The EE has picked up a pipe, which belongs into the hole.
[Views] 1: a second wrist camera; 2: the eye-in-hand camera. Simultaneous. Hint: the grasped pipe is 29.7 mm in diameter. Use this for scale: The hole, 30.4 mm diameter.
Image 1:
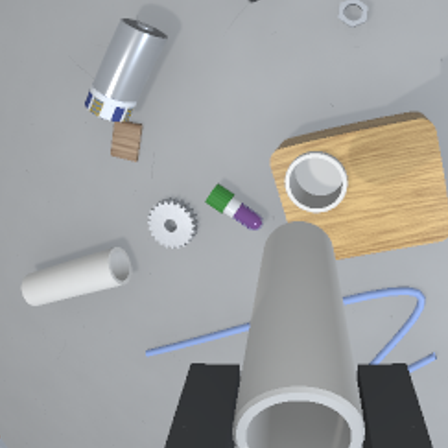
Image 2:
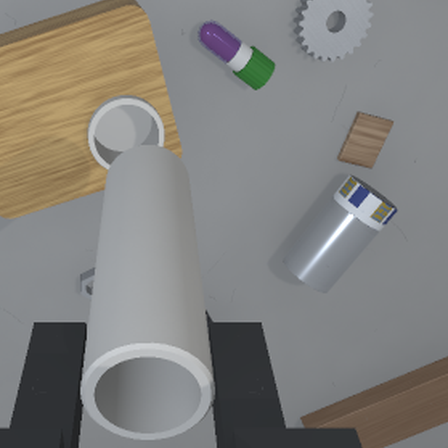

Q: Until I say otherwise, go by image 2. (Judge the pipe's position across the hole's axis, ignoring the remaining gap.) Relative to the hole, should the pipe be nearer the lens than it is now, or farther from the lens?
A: Farther
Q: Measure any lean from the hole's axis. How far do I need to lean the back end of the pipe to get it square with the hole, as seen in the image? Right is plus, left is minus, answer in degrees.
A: 8°
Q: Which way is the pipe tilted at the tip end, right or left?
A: Right
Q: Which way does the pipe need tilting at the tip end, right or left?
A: Left
